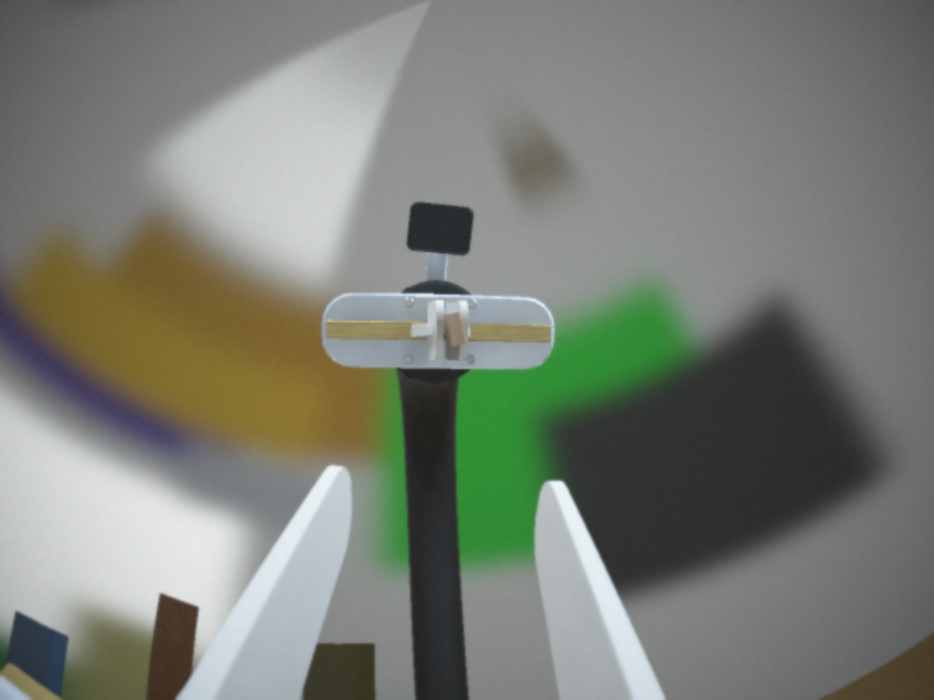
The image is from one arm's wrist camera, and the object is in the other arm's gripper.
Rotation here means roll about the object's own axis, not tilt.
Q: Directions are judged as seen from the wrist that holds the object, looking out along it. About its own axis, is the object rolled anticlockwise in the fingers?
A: No
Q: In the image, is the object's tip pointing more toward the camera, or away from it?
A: Toward
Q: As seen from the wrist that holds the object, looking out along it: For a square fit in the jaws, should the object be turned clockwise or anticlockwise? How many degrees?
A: 13° anticlockwise
